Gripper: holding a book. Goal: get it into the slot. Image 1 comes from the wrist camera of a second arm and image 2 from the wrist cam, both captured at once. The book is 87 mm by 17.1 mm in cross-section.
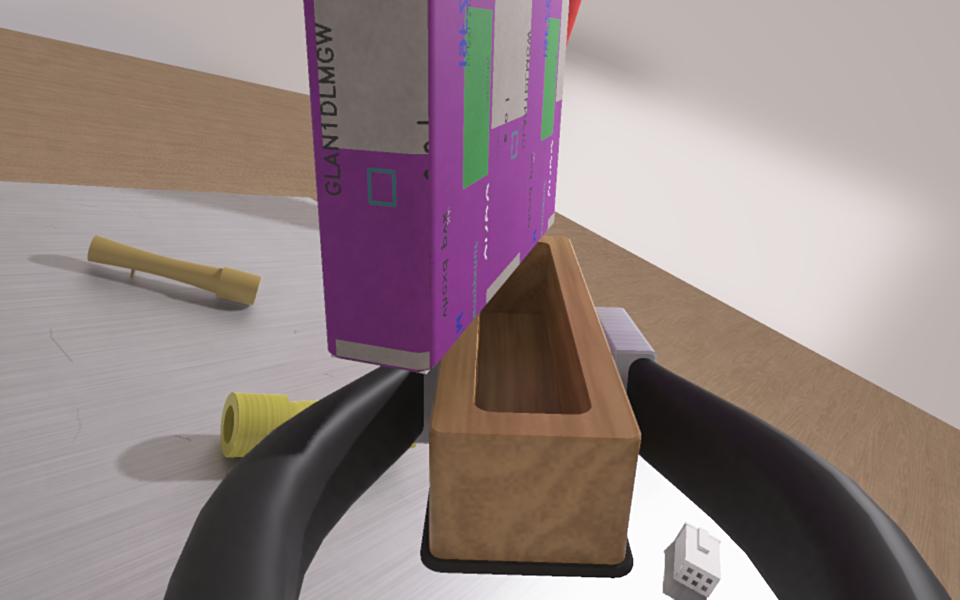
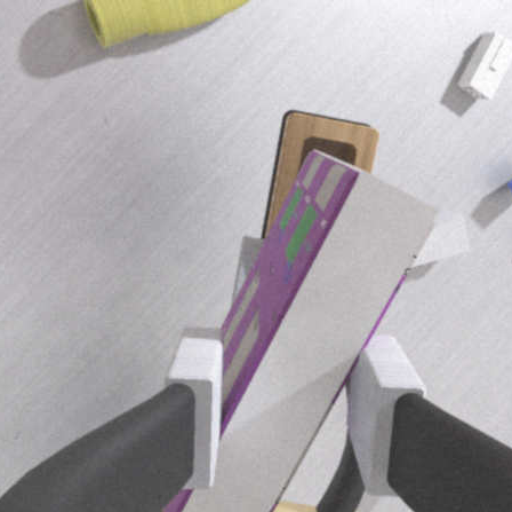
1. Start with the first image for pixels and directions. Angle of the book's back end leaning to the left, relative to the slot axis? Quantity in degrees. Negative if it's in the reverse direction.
0
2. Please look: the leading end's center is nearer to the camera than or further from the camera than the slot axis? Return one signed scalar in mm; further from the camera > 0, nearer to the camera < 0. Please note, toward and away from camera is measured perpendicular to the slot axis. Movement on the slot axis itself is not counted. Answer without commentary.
-3.9
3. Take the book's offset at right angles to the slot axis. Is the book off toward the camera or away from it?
toward
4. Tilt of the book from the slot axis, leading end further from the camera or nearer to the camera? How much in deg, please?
0 deg
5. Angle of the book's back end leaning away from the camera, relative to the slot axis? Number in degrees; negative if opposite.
0
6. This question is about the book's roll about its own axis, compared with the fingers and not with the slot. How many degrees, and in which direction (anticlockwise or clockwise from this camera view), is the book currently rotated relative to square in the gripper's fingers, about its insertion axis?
24°, clockwise
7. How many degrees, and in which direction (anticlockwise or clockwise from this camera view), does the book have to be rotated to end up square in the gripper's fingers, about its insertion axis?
24°, anticlockwise
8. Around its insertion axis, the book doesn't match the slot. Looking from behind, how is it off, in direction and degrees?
Clockwise by 17°
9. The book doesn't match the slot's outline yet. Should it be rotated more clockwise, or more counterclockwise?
It should be rotated more counterclockwise.
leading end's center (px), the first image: (470, 272)
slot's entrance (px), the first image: (521, 301)
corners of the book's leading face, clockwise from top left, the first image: (329, 358), (494, 217), (551, 223), (425, 375)
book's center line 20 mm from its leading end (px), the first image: (472, 173)
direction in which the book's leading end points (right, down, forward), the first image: [-0.02, 0.93, 0.38]
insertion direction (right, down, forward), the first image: [-0.02, 0.93, 0.38]
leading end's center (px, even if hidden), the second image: (273, 278)
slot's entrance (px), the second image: (306, 269)
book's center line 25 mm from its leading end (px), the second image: (275, 294)
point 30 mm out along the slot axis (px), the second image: (311, 287)
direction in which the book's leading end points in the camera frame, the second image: [-0.01, -0.28, 0.96]
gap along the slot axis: 7.5 mm
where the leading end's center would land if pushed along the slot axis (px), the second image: (273, 274)
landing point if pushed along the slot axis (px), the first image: (469, 307)
